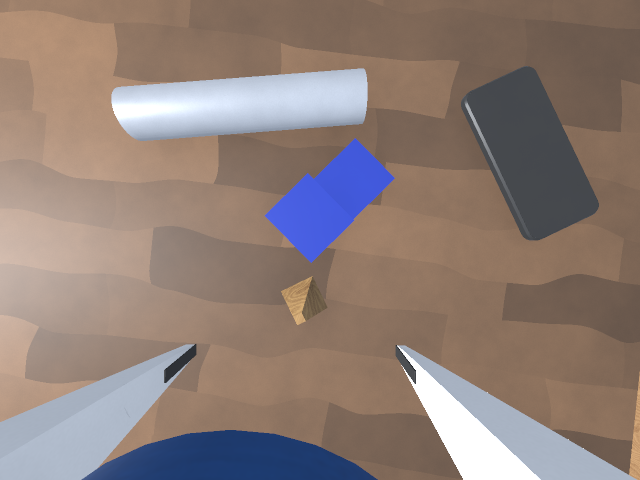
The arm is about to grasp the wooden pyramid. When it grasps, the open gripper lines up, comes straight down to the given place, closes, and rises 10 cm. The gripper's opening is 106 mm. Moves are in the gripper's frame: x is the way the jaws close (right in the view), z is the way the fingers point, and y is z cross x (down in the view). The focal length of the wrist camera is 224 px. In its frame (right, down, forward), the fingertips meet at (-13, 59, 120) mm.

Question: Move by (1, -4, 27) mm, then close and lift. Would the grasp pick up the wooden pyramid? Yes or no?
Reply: No
